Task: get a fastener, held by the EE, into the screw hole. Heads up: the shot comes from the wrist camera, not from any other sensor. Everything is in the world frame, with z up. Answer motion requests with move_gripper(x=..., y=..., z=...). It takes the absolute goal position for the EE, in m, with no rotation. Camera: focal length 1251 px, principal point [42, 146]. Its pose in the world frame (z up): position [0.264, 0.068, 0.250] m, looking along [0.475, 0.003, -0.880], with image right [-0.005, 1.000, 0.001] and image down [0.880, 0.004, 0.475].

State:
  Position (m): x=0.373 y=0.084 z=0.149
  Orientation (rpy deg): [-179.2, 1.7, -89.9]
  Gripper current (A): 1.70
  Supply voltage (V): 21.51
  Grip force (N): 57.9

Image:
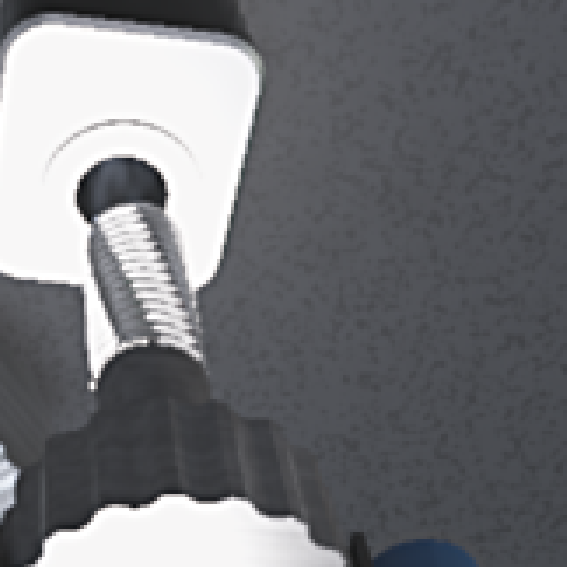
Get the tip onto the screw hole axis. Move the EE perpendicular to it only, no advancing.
move_gripper(x=0.375, y=0.083, z=0.149)

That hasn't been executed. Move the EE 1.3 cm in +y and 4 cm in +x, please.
move_gripper(x=0.413, y=0.097, z=0.149)

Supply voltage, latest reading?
21.51 V
